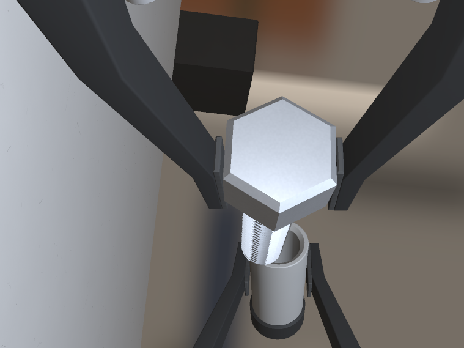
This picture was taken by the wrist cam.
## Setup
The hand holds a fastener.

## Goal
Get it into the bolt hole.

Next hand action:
Swing the fastener's rear end 4° to the left and 20° away from the viewer, pivoting on its tip. Shift the fastener 7.8 mm to the right and 3.8 mm away from the viewer. Then push it straight in.
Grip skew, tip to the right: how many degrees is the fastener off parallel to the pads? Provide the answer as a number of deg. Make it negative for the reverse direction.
-4
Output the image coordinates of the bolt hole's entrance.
[278, 242]
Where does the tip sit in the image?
[262, 245]
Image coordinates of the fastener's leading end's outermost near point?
[261, 263]
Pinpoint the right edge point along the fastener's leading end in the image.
[281, 245]
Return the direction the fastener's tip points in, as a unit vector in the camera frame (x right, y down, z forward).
[-0.04, 0.34, 0.94]
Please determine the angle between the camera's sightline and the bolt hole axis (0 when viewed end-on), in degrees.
35°
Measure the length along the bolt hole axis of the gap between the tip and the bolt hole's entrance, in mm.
3.3 mm
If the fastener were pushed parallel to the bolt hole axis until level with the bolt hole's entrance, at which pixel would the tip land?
[262, 248]
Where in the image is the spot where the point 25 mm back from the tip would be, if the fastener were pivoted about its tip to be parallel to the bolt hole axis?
[261, 212]
